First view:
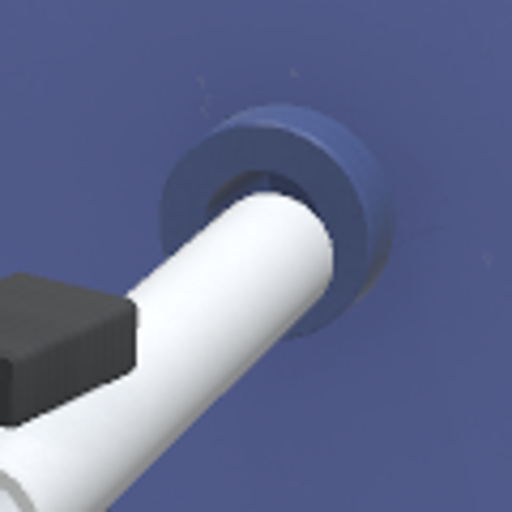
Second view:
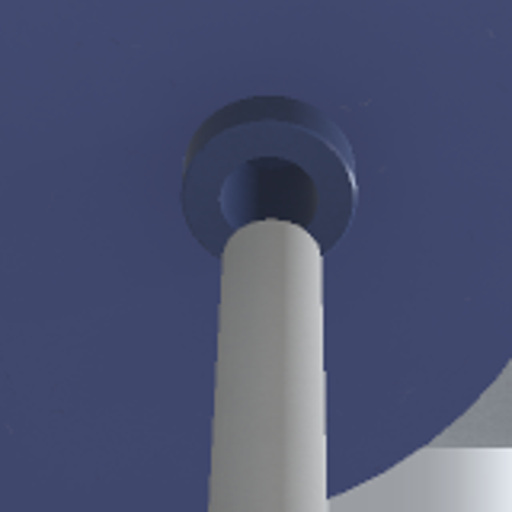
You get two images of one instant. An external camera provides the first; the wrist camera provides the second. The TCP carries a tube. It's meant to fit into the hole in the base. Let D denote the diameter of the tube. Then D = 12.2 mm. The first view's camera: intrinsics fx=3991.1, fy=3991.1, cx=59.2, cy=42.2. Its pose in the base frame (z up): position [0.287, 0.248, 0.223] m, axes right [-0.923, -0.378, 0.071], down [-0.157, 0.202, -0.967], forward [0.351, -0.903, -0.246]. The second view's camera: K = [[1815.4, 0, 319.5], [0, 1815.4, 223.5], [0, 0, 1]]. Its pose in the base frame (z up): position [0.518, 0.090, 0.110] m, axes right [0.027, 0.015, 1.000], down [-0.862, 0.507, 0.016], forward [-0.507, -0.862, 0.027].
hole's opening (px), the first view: (263, 231)
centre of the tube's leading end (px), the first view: (271, 255)
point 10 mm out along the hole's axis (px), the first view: (228, 257)
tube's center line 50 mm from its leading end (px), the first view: (103, 408)
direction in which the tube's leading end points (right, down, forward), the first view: [0.33, -0.21, 0.92]
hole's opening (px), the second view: (269, 200)
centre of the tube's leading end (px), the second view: (271, 261)
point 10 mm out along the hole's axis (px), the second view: (268, 240)
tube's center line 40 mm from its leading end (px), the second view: (268, 475)
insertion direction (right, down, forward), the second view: [-0.02, -0.51, 0.86]
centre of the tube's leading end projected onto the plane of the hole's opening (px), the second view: (272, 226)
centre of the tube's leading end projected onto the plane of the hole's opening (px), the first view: (300, 233)
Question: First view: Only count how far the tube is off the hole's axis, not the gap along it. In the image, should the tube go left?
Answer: Yes
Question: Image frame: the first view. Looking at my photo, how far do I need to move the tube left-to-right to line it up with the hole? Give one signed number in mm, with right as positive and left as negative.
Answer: -3.8 mm
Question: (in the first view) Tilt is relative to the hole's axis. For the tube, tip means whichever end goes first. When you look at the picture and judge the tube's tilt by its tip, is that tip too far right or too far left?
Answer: The tip is too far left.
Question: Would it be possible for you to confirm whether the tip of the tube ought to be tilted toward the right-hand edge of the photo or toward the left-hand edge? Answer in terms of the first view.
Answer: It ought to be tilted toward the right-hand edge.
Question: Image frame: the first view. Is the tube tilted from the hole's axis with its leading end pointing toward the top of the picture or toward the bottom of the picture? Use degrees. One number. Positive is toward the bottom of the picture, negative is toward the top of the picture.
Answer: 0
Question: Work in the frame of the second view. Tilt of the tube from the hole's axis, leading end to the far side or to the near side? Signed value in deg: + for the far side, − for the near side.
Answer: -3
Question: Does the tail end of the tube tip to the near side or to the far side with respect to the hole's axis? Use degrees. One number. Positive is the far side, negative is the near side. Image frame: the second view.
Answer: +3
